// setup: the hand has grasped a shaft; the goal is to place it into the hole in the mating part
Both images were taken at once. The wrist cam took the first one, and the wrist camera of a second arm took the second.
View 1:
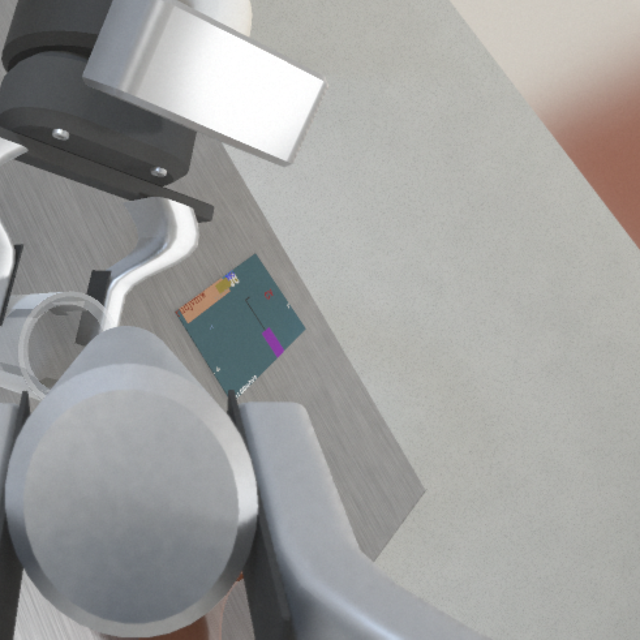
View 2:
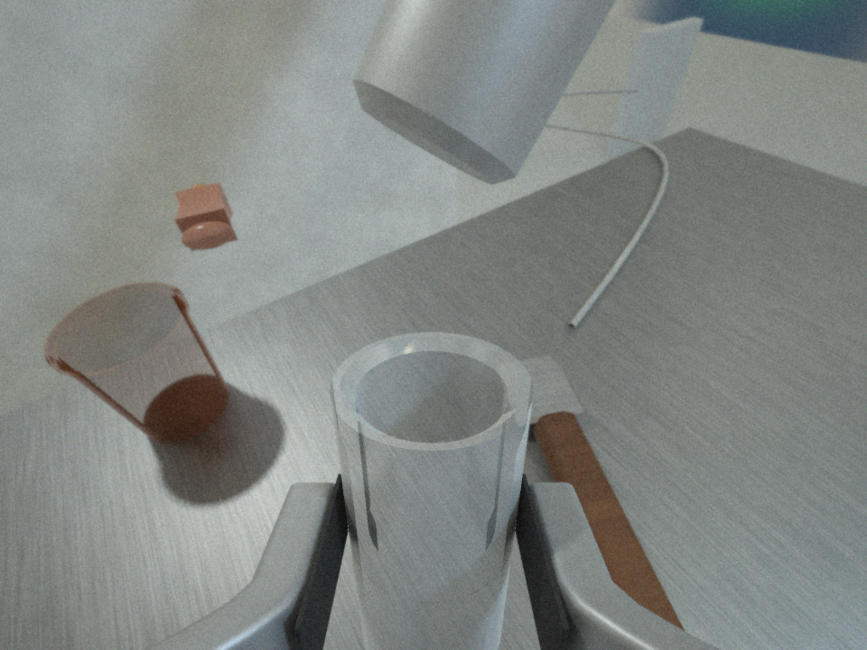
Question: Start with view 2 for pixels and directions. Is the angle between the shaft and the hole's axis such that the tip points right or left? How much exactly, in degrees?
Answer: 28° left

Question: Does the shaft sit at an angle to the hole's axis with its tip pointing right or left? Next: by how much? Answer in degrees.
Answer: 28° left

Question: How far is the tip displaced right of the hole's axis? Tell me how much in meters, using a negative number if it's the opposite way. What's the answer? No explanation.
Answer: -0.0003

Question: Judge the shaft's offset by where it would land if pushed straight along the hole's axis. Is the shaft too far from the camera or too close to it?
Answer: Too far from the camera, by 4.9 mm.

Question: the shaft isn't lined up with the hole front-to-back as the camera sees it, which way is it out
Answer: back, away from the camera

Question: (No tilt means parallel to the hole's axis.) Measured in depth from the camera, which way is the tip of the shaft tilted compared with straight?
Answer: Toward the camera

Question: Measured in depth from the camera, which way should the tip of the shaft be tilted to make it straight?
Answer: Away from the camera

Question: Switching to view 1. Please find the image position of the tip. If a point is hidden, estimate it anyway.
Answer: (127, 378)

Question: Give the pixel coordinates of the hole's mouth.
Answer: (70, 348)

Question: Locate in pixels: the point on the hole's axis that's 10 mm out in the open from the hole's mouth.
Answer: (87, 350)

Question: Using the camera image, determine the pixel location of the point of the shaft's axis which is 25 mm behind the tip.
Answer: (127, 396)

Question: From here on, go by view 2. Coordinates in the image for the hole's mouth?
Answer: (431, 378)

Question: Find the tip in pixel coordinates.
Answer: (429, 147)

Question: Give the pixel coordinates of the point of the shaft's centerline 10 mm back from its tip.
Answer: (468, 68)

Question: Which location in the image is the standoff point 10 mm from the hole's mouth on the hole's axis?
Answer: (431, 319)

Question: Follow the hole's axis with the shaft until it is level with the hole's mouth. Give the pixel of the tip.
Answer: (429, 361)

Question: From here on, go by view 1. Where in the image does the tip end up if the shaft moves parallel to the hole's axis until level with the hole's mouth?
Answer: (68, 367)
